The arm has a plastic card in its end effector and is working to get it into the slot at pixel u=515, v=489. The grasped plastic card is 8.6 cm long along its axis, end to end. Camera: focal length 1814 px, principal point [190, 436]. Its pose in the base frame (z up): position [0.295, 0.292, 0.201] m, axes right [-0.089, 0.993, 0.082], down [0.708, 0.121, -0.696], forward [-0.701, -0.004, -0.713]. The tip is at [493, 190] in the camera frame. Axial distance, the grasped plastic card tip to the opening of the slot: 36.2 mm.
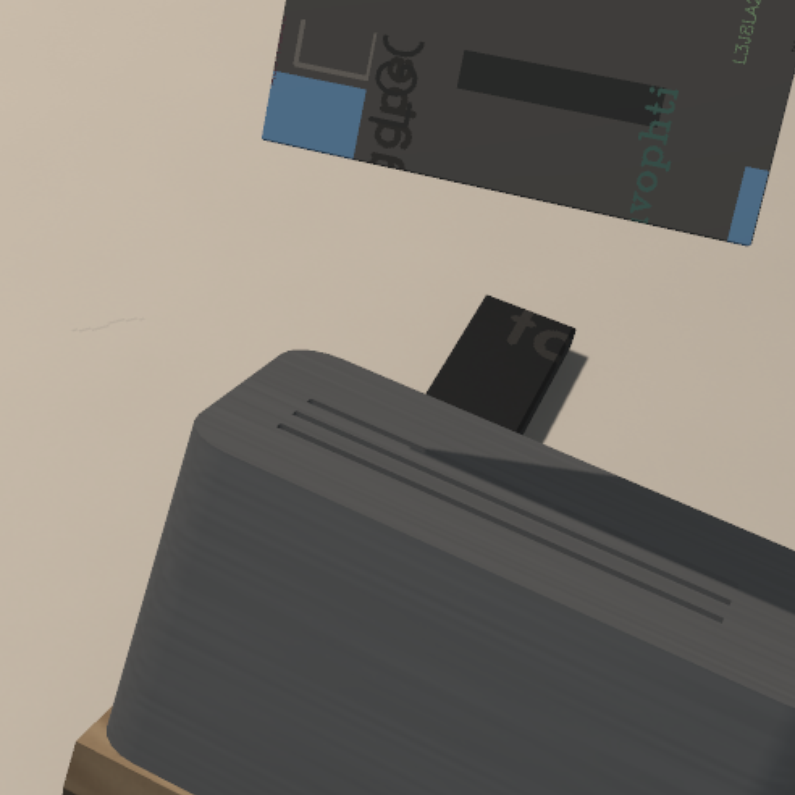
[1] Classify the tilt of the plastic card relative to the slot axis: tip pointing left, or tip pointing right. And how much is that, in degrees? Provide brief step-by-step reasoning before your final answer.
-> Tip at [493, 190]
10 mm back along its center line: [513, 95]
If it were straight, that would be at [524, 100]
The difference has a component of 12.7 px left
At about 9.71 px/mm, that's 12.7 / 9.71 = 1.3 mm
Its tail end leans asin(1.3 / 10) = 7° that way, so its tip points right
Answer: 7° right

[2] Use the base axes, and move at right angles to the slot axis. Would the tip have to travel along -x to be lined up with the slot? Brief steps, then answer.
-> Move right ≈ 13.6 mm, along [0.26, 0.96, -0.06]
Move farther from the camera ≈ 9.9 mm, along [-0.91, 0.22, -0.35]
x: 13.6 × 0.26 + 9.9 × -0.91 = -5.5 mm
Answer: Yes

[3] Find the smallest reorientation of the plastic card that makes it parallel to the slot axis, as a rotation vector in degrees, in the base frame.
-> [-4, 11, -3]

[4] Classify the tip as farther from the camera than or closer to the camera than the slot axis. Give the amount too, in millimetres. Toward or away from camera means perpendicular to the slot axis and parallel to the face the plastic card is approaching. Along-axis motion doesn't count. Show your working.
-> Tip at [493, 190], slot at [515, 489]
Gap along the axis ≈ 36.2 mm
Pushed straight in, it lands at [391, 483]
Its miss has a component of 35.7 px closer to the camera
Scale that way ≈ 3.62 px/mm
Offset = 35.7 / 3.62 = 9.9 mm
Answer: 9.9 mm closer

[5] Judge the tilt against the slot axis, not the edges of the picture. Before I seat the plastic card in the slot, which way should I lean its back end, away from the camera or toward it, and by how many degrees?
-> Toward the camera, by 9 degrees.

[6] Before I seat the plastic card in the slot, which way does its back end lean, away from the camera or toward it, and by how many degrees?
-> Away from the camera, by 9 degrees.

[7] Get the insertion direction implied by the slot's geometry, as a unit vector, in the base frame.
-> [0.33, -0.14, -0.93]

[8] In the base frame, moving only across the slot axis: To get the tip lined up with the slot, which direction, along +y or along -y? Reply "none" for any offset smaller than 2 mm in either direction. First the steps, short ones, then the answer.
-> Move right ≈ 13.6 mm, along [0.26, 0.96, -0.06]
Move farther from the camera ≈ 9.9 mm, along [-0.91, 0.22, -0.35]
y: 13.6 × 0.96 + 9.9 × 0.22 = 15.2 mm
Answer: +y

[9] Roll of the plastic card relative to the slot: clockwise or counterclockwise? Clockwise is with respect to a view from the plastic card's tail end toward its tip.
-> Clockwise

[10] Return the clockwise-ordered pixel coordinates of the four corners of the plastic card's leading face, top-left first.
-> [272, 142], [275, 142], [737, 243], [735, 244]

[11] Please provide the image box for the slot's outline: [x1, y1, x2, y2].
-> [313, 401, 730, 585]

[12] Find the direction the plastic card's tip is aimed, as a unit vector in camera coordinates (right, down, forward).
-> [-0.16, 0.95, 0.26]
